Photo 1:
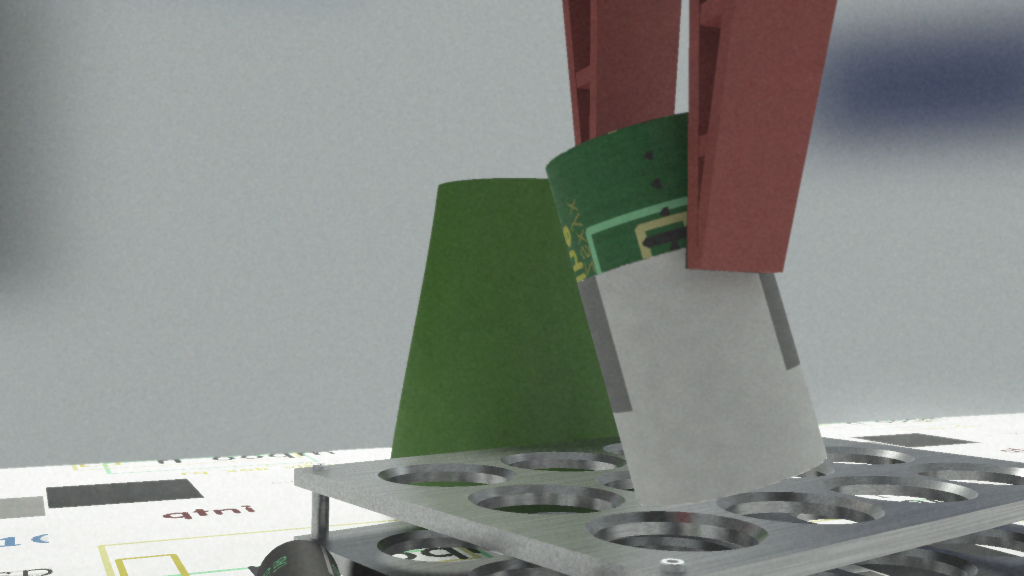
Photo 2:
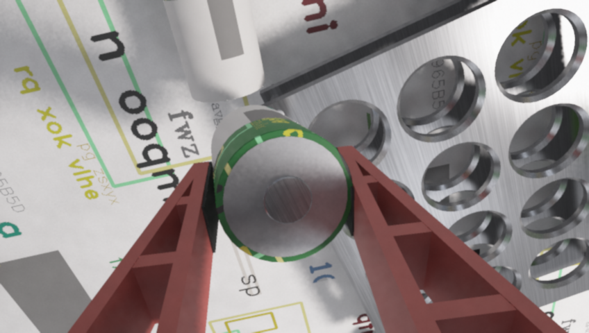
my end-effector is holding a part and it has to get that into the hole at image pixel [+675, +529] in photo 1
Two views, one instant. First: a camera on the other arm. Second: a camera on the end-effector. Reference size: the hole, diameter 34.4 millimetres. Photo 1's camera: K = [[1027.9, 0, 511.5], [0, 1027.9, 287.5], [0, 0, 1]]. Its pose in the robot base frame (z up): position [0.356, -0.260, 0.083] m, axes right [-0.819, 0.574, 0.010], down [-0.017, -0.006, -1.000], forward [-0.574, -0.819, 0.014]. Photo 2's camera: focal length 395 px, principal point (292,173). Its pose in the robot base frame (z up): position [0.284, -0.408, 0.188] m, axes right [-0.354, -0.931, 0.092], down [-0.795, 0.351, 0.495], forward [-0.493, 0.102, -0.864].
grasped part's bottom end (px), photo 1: (731,479)
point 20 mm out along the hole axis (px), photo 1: (676,434)
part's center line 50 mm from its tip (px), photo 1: (652,201)
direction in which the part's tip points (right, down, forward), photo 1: [0.26, 0.96, -0.07]
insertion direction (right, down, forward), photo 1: [-0.01, 1.00, -0.01]
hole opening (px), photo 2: (348,141)
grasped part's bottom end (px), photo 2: (255,148)
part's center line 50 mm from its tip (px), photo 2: (278,185)
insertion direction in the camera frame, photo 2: [-0.09, -0.49, 0.86]
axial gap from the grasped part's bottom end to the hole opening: 18 mm
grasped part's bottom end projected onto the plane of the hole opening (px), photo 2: (254,130)
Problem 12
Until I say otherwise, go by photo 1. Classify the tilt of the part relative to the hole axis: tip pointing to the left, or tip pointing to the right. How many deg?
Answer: right, 16 degrees
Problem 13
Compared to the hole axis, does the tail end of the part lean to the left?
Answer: yes
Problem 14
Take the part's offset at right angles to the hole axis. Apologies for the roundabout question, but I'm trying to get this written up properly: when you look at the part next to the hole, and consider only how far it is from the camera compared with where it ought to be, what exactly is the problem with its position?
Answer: It's too close to the camera
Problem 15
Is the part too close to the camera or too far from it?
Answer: Too close
